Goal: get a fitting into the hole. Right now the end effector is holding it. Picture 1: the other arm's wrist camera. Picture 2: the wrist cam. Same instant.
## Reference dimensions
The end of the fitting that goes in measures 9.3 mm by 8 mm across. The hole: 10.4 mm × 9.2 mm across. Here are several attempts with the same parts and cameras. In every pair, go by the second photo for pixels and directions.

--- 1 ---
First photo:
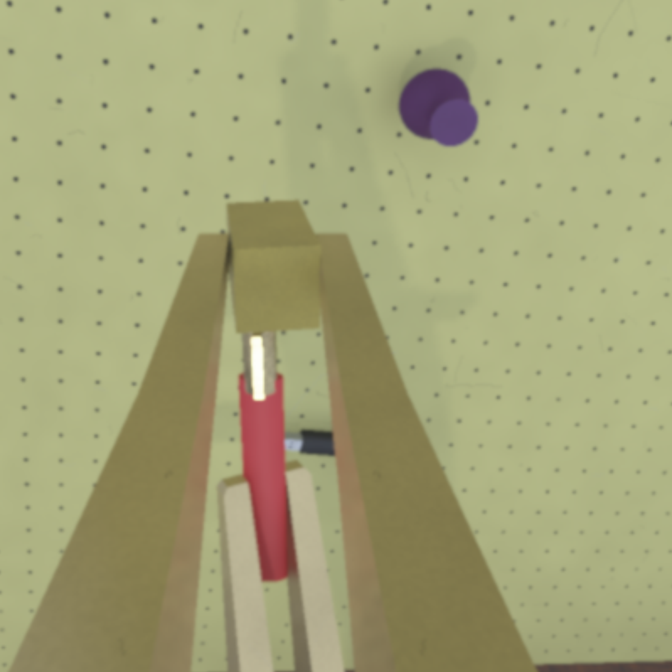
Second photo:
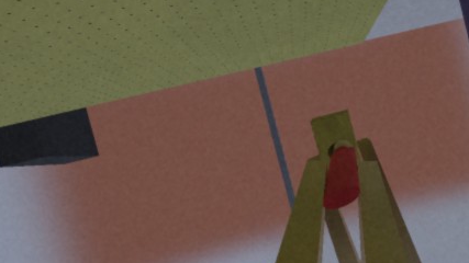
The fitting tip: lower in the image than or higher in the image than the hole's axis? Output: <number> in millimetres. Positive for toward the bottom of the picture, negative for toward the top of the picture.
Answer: -3
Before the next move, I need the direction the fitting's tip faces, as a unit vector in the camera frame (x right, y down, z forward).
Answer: [0.00, -0.19, 0.98]

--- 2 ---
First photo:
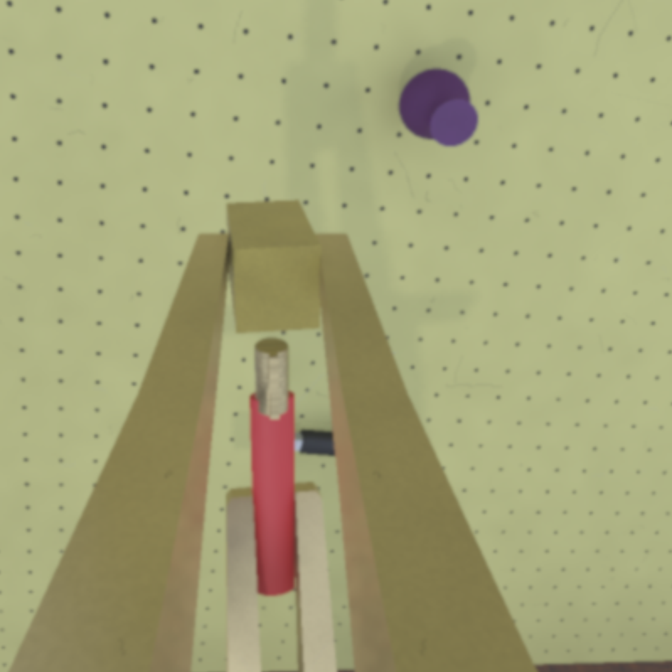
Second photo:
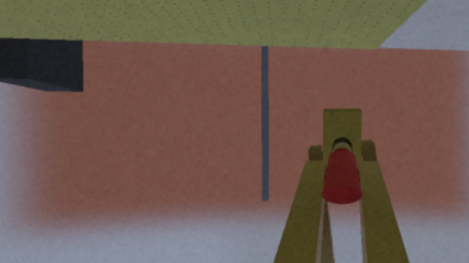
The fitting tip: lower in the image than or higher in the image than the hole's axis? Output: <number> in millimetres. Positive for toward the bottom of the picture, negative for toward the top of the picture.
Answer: 0
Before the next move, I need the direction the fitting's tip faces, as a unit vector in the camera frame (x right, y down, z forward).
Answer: [-0.01, -0.17, 0.99]

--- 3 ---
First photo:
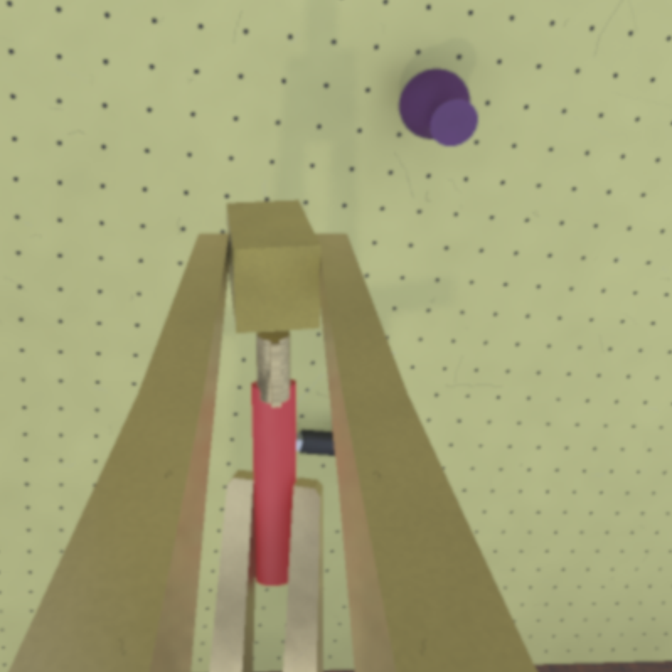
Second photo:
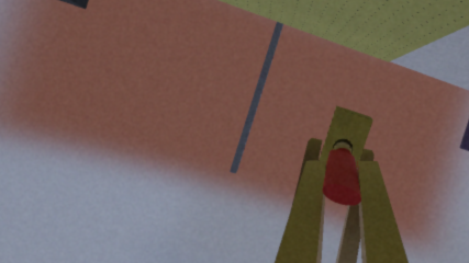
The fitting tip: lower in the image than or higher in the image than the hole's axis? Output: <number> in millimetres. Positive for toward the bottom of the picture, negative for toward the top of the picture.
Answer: 0
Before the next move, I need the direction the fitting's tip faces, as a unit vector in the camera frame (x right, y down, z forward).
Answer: [-0.01, -0.17, 0.99]

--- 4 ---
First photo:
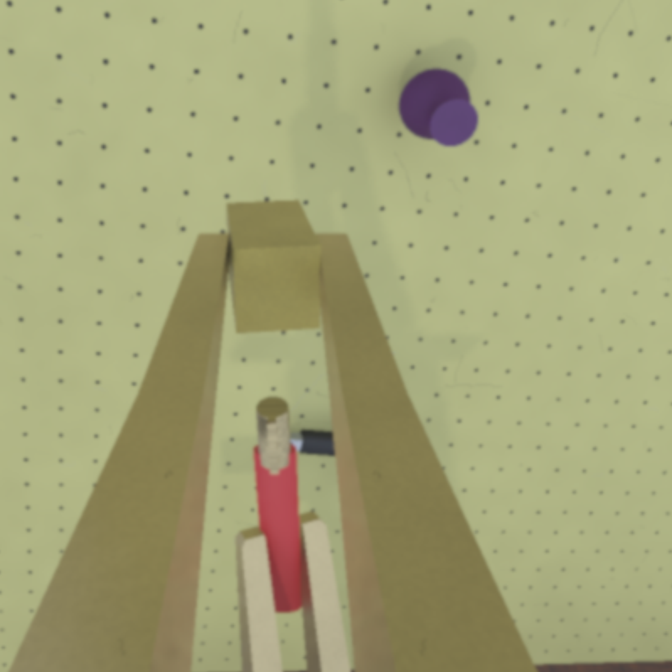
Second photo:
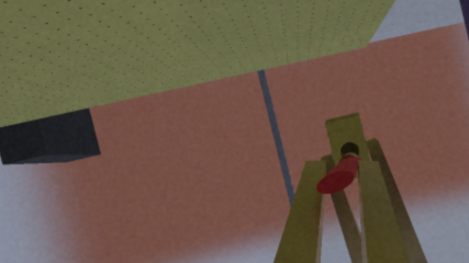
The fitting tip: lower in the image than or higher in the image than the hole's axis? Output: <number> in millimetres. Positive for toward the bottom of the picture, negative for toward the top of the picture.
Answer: 0
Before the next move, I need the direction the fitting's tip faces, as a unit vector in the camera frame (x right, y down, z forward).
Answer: [0.06, -0.06, 1.00]

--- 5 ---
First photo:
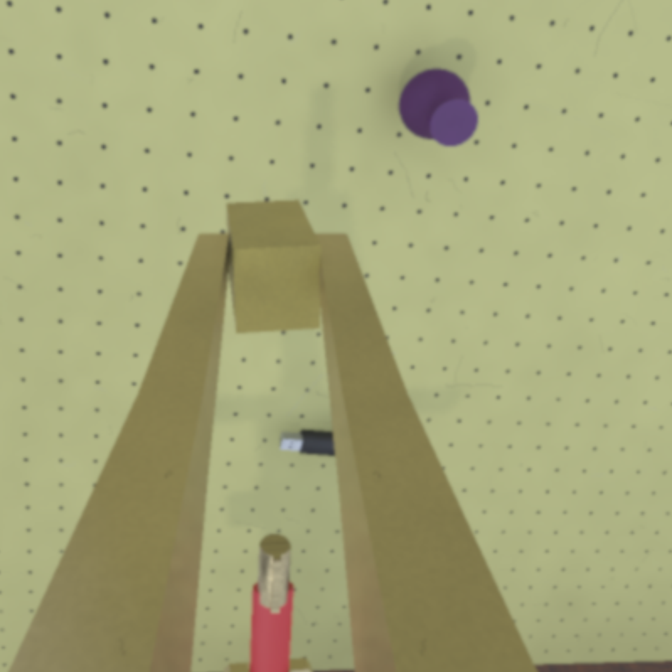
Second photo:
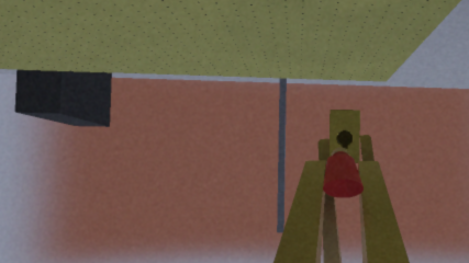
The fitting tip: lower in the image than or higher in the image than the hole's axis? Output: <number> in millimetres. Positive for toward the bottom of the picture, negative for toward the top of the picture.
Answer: 5
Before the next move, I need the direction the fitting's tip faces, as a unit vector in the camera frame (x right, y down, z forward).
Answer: [-0.03, -0.11, 0.99]
